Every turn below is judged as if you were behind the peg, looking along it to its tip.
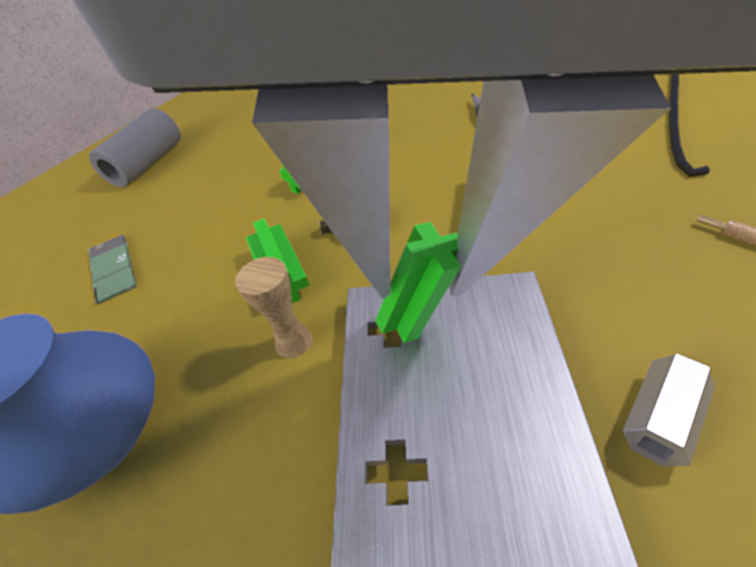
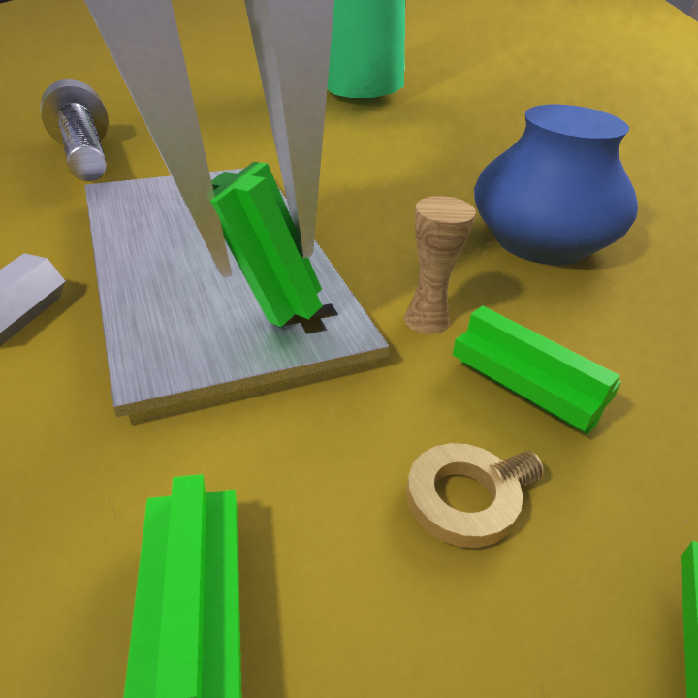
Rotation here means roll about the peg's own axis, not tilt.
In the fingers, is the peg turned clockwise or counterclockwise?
counterclockwise
